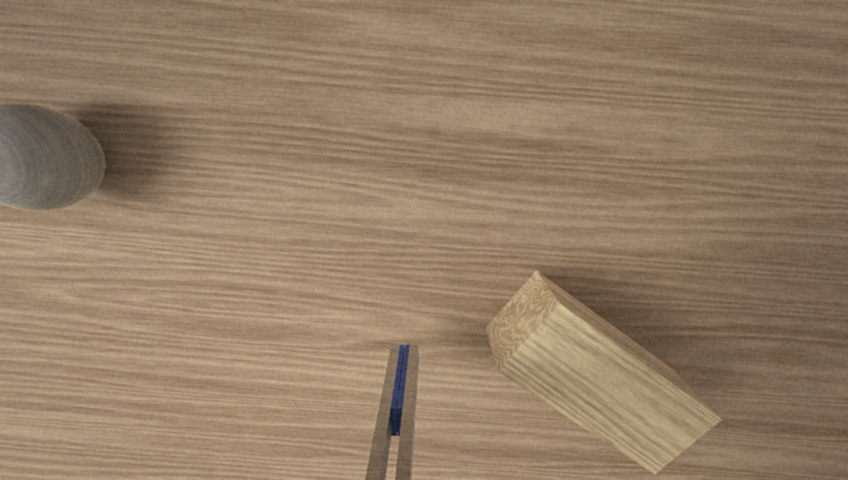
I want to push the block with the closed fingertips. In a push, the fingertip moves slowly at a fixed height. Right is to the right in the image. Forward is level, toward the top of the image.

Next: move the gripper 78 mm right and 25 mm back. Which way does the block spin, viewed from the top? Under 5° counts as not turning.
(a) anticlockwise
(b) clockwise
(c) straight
c

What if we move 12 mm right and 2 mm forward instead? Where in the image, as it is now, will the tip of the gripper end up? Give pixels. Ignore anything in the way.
(432, 354)
